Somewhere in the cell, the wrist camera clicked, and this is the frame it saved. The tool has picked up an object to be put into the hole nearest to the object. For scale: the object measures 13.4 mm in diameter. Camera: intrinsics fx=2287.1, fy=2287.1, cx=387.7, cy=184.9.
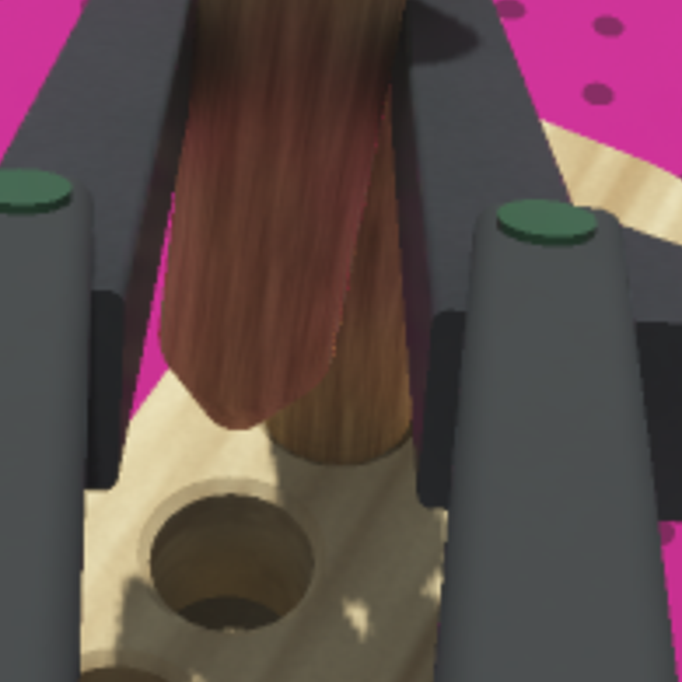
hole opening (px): (232,554)
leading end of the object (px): (235,405)
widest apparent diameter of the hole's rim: 165 px
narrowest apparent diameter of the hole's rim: 137 px
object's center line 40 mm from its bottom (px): (298,21)
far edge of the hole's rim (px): (236,486)
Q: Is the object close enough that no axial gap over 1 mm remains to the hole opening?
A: no
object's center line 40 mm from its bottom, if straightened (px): (257,27)
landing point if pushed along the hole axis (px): (228,530)
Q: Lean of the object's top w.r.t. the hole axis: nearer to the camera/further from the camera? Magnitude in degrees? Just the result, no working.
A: further, 1.4 degrees
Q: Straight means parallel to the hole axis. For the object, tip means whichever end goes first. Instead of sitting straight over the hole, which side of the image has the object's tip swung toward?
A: Left
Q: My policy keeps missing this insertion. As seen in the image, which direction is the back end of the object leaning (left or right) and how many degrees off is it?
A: Right, 3.8 degrees
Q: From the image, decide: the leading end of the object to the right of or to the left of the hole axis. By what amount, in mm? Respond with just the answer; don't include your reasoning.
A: left, 0.4 mm
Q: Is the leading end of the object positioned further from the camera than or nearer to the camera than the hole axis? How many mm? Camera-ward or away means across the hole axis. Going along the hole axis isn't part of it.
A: further, 2.3 mm
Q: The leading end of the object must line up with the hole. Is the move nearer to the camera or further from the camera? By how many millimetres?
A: nearer, 2.3 mm
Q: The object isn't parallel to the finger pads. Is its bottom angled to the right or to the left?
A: left
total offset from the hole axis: 2.4 mm
